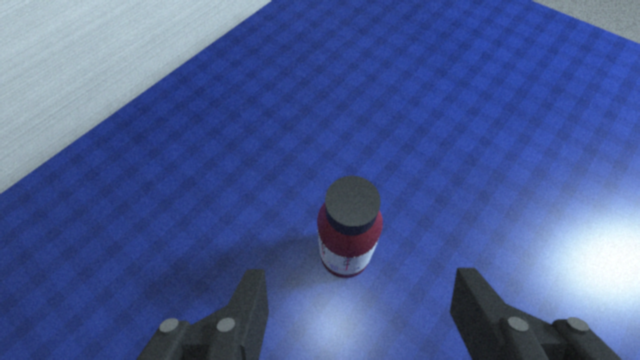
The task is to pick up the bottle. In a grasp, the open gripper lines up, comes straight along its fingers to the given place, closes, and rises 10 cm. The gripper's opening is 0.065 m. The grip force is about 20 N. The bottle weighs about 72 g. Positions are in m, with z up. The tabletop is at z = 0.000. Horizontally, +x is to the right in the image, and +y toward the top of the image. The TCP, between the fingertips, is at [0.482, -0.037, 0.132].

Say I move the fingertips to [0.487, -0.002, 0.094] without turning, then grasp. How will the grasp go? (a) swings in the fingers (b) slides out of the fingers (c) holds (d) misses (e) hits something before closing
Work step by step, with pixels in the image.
Open fingertips: [294, 230] and [423, 229]
Their height above the table: 0.094 m
Way in: clear.
The fingers overlap it by 0.004 m from their tips.
They meet a corner or a slope.
That's too steep for friction to hold.
Answer: b

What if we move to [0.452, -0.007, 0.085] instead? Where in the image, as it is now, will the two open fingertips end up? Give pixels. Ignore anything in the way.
[230, 246] and [354, 245]

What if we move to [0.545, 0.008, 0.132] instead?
[427, 175] and [588, 173]

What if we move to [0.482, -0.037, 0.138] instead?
[264, 289] and [458, 288]

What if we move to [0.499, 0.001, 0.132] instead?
[314, 192] and [476, 190]
